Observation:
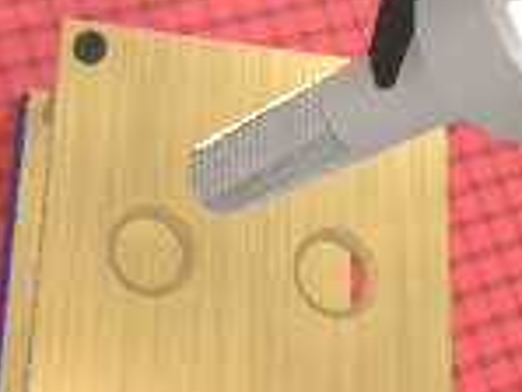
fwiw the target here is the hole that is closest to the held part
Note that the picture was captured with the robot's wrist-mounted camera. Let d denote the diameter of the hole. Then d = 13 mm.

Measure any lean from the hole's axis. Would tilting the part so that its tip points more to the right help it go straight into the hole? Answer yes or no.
yes
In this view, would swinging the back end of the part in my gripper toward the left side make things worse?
No
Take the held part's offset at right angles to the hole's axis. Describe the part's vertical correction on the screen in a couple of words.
Move it down
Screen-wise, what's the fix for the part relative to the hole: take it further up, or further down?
Take it further down on the screen.
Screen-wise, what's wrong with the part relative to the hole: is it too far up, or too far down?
It's too far up on the screen.
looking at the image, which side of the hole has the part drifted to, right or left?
right
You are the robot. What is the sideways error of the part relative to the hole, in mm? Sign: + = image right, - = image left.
+3 mm
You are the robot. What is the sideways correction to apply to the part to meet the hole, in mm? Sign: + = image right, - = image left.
-3 mm
